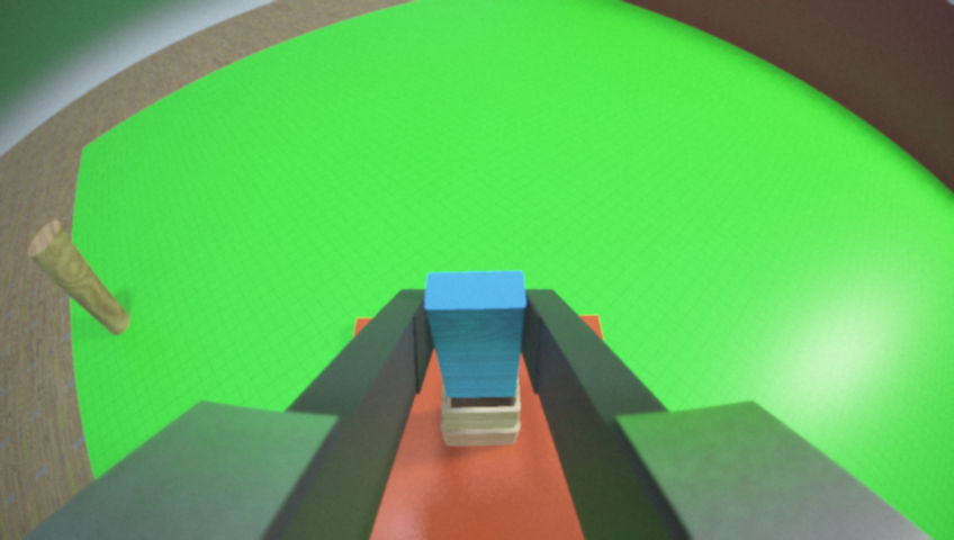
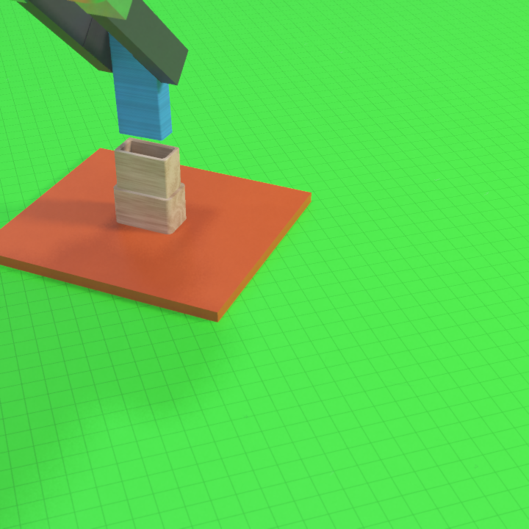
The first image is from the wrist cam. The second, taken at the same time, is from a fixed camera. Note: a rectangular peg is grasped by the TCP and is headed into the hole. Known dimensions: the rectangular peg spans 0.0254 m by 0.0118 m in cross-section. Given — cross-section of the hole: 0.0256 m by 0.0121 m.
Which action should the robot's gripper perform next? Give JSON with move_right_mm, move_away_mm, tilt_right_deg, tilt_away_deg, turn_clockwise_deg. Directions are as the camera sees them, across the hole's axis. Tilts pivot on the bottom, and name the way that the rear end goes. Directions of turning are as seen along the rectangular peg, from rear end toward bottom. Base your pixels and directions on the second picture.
{"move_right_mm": -0.1, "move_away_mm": 0.0, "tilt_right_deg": 1, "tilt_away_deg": -2, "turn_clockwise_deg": -1}

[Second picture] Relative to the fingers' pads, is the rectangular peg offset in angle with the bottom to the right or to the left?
Right

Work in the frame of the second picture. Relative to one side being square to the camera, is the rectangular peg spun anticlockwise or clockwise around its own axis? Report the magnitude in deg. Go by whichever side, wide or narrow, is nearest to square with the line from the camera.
32° clockwise
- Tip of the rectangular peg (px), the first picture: (481,382)
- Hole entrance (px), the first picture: (480,392)
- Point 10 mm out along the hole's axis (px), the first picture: (480,382)
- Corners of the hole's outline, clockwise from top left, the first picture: (448,378), (512,377), (514,405), (447,406)
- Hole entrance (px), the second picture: (146,148)
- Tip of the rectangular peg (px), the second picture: (145,132)
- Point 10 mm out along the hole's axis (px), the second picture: (145,131)
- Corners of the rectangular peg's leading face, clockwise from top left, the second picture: (118,133), (130,124), (173,131), (161,140)
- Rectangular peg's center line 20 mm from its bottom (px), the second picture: (142,96)
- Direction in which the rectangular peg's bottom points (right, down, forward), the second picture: [0.02, 0.85, 0.53]
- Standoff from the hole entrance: 9.3 mm
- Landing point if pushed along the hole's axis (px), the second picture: (146,148)
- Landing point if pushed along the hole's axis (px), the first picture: (480,392)
